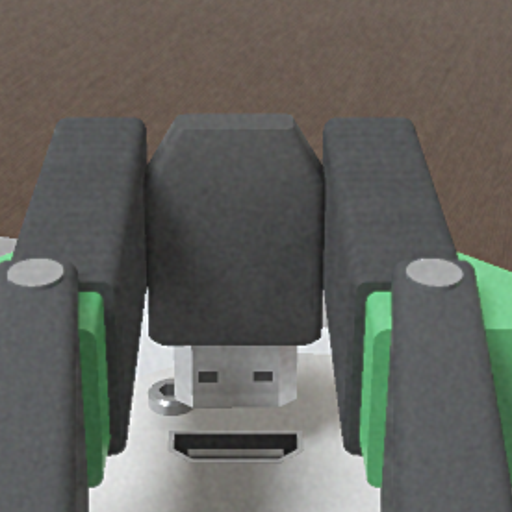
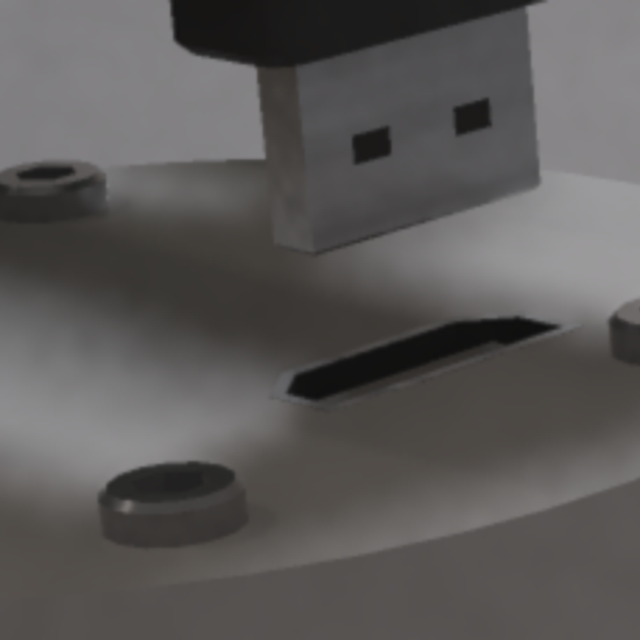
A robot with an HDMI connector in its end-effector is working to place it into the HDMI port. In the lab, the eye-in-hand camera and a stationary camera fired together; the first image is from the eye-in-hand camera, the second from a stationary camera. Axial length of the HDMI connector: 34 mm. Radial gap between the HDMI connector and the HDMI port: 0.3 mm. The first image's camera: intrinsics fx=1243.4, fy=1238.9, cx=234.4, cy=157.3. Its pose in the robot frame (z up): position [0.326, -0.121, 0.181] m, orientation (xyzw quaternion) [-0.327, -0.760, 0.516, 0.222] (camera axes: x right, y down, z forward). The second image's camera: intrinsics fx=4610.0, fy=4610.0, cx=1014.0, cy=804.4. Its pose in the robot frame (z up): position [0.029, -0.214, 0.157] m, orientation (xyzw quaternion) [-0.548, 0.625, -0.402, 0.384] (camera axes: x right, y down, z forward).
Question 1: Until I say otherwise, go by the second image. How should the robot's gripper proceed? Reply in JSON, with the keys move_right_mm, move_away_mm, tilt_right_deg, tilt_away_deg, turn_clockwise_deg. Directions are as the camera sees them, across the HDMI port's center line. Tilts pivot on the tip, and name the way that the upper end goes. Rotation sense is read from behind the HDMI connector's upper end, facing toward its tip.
{"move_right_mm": 0.1, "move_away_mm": -0.1, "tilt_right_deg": 0, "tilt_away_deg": 0, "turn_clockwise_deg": 0}
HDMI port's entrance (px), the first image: (235, 446)
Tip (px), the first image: (235, 398)
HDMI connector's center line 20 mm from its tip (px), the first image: (234, 242)
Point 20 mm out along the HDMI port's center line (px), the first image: (235, 295)
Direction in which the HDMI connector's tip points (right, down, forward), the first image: [0.01, 0.93, 0.37]
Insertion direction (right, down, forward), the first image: [0.00, 0.93, 0.37]
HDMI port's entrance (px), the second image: (413, 357)
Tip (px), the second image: (397, 216)
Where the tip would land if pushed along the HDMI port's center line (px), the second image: (410, 356)
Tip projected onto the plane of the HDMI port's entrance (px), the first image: (235, 447)
